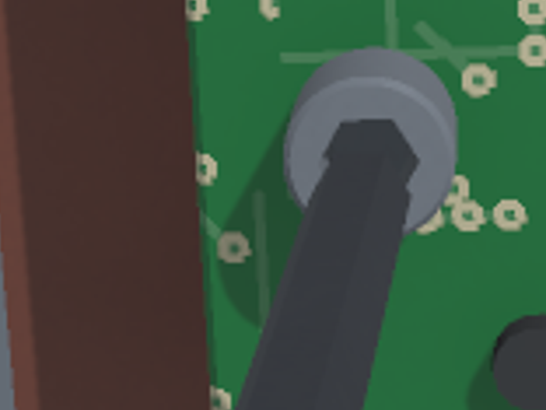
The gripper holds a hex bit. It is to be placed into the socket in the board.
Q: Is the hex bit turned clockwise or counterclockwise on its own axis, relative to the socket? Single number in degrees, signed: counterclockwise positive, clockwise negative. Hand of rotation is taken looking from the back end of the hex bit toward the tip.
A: -1
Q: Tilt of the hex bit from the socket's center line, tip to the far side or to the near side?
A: Near side
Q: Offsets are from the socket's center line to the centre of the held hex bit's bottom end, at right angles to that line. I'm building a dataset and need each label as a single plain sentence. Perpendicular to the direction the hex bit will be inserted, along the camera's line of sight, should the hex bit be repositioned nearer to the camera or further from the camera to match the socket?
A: It should be repositioned further from the camera.
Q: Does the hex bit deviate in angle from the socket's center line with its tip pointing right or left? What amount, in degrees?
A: Right, 2°
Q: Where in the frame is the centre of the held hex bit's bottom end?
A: (361, 193)
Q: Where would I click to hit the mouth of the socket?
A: (368, 162)
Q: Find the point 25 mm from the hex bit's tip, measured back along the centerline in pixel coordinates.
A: (307, 377)
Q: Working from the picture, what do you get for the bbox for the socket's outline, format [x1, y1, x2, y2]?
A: [320, 119, 417, 205]
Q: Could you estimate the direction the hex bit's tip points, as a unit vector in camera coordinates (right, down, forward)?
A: [0.11, -0.33, 0.94]
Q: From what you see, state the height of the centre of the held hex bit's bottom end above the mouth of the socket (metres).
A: 0.0087 m
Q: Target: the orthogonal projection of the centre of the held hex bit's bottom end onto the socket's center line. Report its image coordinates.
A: (361, 208)
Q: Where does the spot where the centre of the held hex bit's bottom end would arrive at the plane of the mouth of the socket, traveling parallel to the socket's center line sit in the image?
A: (368, 148)
